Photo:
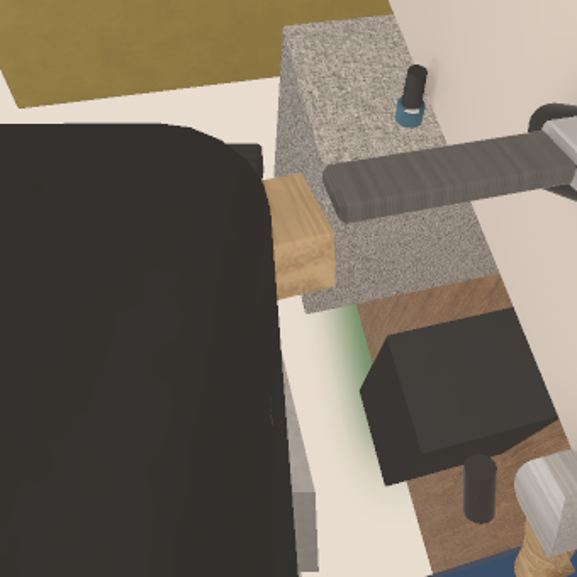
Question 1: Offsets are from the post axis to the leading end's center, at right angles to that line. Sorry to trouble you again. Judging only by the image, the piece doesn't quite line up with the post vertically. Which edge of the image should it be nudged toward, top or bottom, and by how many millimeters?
Top, 5.6 mm
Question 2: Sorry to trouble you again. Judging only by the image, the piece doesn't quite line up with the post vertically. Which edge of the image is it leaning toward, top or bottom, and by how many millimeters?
Bottom, 5.6 mm
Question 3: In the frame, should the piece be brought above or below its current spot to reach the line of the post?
Above
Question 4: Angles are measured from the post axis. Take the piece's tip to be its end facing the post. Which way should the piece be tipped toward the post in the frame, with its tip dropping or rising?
dropping
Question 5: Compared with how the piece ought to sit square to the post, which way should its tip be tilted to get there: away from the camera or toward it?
Toward it
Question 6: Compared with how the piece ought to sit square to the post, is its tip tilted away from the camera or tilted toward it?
Away from the camera
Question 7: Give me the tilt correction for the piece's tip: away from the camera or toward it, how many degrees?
Toward the camera, 2°
